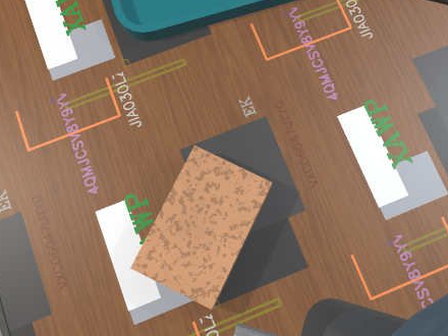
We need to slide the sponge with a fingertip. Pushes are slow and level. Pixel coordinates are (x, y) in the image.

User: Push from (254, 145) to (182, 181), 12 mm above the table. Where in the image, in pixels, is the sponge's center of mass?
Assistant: (204, 225)

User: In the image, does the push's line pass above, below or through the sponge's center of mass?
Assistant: Above it

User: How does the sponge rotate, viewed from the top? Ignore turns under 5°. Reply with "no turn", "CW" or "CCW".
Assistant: CCW
